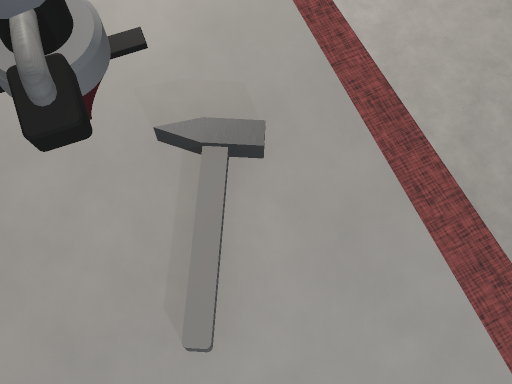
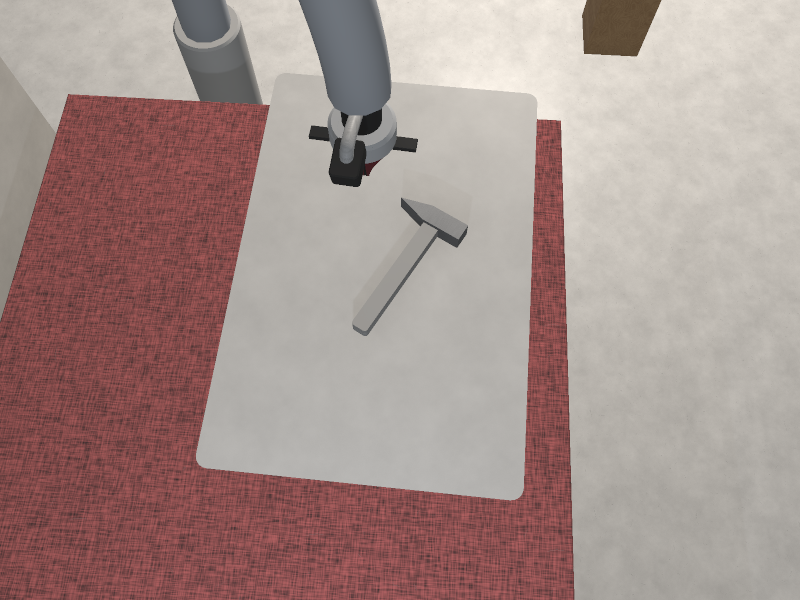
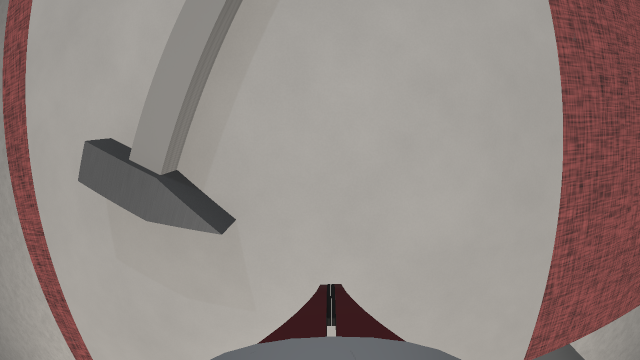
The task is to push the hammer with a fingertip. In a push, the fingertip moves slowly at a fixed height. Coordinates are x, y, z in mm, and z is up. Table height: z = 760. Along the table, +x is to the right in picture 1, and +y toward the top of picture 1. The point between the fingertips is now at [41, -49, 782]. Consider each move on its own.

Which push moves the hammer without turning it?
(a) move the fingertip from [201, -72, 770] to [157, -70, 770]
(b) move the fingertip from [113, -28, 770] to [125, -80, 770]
(a)

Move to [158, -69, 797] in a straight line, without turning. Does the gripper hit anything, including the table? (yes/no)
no

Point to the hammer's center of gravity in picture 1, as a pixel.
[219, 147]

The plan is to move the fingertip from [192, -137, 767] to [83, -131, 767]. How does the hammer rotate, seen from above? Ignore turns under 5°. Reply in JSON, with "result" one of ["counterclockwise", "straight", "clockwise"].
{"result": "clockwise"}

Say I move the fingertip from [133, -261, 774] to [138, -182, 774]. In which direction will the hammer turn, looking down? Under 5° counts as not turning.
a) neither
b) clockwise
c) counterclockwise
a

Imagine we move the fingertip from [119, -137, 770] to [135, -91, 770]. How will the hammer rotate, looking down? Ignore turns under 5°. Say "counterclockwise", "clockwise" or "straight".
counterclockwise

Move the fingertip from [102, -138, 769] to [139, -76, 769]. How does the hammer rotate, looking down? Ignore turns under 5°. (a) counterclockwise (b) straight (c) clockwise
a

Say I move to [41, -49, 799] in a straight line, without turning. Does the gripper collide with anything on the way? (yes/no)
no

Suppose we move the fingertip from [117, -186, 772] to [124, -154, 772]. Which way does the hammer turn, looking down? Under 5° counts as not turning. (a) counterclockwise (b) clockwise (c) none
c

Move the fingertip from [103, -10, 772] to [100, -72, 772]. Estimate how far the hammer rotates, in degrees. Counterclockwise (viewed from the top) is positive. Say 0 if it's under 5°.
22

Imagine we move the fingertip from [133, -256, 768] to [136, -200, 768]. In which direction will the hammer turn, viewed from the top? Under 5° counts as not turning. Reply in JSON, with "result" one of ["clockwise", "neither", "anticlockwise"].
{"result": "neither"}

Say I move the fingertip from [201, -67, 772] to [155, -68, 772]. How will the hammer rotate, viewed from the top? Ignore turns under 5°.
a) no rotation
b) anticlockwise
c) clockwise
a
